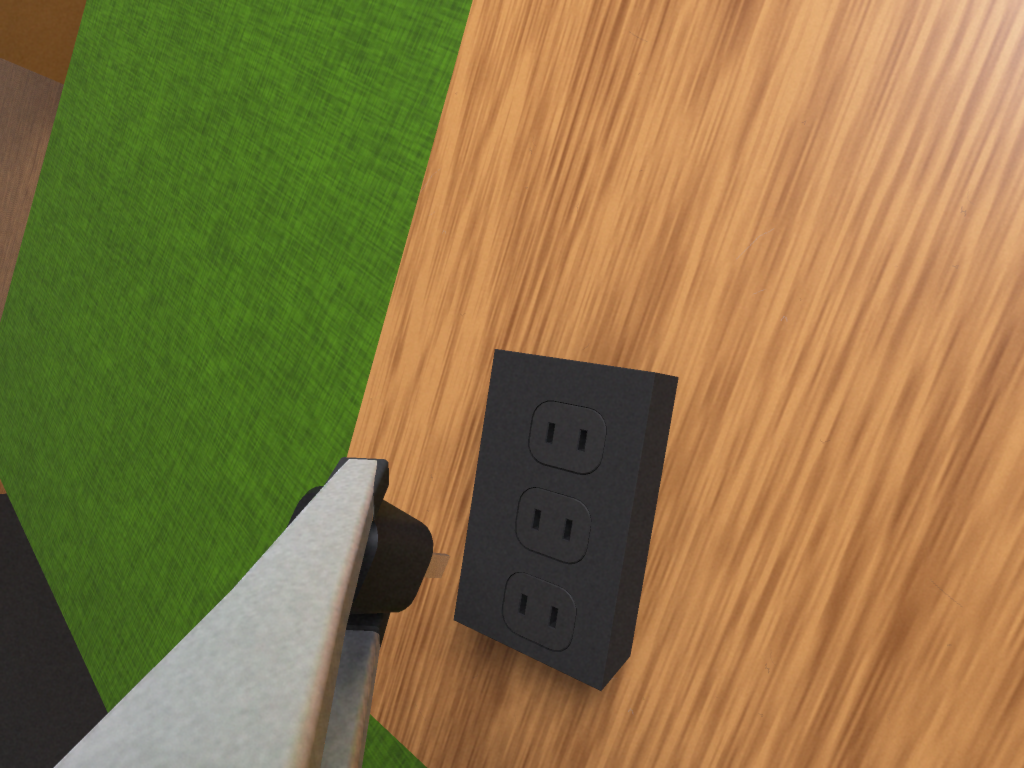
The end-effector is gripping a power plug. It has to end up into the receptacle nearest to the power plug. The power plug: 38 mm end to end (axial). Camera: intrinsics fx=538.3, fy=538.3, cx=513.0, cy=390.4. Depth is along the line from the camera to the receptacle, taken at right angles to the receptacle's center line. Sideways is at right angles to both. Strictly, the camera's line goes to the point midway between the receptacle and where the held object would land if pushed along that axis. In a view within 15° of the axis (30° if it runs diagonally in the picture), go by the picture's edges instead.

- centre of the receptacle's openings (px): (551, 524)
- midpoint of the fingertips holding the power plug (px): (368, 535)
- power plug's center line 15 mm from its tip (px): (391, 552)
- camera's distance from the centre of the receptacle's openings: 20.0 cm
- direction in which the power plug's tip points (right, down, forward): [0.51, 0.30, 0.80]
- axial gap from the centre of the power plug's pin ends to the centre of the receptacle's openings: 55.6 mm
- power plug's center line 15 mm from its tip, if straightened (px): (390, 569)
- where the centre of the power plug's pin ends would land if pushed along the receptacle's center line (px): (526, 520)
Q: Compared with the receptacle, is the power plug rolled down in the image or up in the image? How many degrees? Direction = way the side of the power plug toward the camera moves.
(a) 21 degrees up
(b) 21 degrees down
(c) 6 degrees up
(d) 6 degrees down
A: d
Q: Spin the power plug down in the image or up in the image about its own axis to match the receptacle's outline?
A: up
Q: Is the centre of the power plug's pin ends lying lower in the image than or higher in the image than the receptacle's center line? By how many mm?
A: 4.6 mm higher
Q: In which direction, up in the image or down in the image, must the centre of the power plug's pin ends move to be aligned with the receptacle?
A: down
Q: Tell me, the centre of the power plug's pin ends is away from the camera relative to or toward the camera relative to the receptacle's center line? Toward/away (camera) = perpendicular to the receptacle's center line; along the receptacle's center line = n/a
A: away
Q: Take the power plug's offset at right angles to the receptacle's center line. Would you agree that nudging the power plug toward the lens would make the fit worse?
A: No
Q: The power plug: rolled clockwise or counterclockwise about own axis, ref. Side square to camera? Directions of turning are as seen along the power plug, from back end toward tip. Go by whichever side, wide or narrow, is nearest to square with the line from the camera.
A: clockwise
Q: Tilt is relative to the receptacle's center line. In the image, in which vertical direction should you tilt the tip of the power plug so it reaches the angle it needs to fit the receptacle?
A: Up
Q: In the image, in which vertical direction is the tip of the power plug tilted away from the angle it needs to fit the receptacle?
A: Down
